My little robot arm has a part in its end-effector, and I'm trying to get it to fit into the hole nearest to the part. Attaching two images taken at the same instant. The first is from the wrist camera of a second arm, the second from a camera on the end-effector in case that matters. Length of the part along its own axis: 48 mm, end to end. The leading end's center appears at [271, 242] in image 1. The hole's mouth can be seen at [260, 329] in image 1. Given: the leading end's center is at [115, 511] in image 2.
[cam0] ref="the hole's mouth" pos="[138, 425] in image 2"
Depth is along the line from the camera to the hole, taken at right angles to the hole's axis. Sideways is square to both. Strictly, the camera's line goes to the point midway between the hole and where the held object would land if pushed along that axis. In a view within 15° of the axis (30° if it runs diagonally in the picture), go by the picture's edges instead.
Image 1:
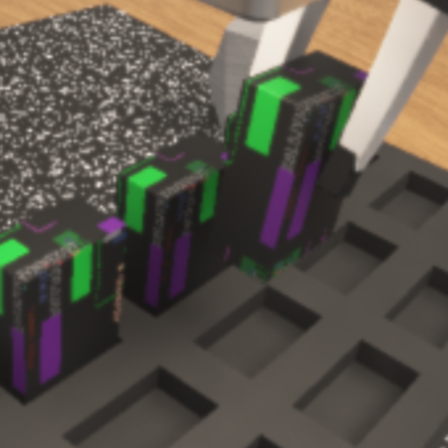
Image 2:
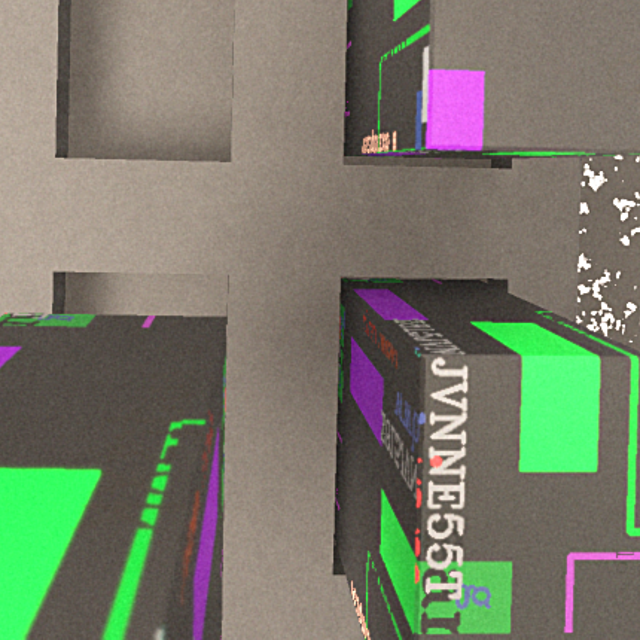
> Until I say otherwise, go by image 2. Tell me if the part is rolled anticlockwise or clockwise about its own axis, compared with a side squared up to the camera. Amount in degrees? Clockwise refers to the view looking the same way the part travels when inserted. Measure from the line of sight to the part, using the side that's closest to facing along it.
Anticlockwise, 20°
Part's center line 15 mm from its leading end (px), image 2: [78, 608]
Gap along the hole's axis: 31.1 mm

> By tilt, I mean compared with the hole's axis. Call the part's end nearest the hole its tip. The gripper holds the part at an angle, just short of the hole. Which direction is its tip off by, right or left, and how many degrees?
Right, 2 degrees

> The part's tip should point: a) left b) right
a
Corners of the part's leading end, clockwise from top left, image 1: [206, 249], [278, 205], [332, 235], [263, 285]
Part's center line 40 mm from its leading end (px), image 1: [306, 107]

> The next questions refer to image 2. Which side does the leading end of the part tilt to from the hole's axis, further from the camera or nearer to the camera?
Nearer

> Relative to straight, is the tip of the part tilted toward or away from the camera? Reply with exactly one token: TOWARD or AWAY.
TOWARD

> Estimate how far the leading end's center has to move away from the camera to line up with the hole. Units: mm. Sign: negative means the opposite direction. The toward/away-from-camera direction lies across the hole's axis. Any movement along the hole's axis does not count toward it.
1.9

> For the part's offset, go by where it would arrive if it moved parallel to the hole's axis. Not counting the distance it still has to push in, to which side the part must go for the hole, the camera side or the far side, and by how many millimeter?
To the far side, 1.9 mm.
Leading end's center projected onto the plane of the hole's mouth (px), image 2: [147, 411]
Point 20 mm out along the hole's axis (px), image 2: [118, 484]
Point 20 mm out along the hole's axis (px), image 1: [271, 274]
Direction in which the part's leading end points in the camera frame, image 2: [-0.01, -0.07, 1.00]

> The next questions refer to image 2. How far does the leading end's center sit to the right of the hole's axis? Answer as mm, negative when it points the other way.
0.5
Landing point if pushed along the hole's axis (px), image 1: [253, 330]
